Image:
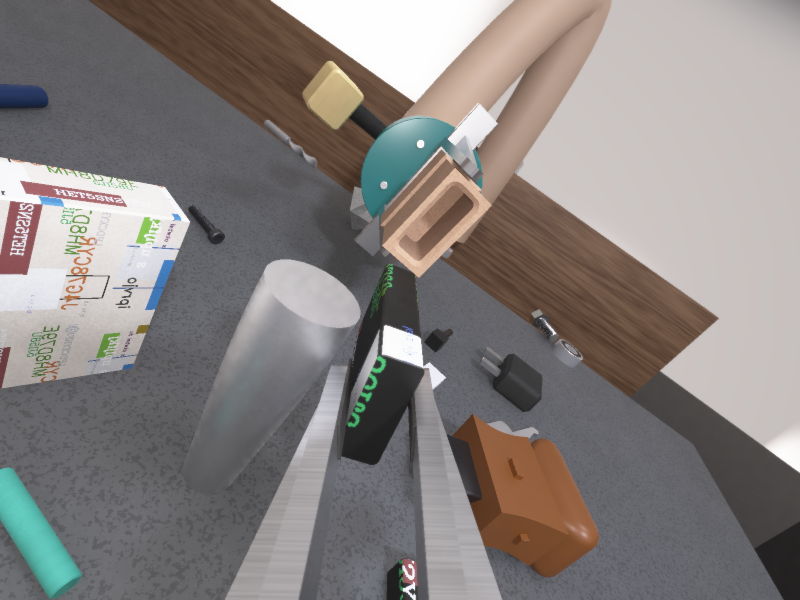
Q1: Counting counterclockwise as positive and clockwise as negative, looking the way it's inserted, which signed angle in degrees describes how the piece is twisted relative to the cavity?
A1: 20.5°

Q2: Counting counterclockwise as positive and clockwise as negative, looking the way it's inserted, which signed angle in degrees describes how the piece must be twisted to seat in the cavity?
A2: -20.5°

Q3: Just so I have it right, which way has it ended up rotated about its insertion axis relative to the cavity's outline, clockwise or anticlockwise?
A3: Anticlockwise

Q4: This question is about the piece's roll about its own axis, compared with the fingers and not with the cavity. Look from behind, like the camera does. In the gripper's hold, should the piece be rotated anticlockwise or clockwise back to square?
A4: It should be rotated anticlockwise by 19.7 degrees.

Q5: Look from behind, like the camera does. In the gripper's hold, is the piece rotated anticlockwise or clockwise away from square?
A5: It's rotated clockwise by 19.7 degrees.

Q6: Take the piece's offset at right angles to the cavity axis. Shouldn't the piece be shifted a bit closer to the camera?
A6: Yes

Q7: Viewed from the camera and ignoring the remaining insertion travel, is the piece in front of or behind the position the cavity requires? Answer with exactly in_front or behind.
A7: behind

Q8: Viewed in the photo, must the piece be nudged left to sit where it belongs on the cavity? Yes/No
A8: No

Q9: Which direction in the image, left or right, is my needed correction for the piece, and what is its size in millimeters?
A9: Right, 24 mm

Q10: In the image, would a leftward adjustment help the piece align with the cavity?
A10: No
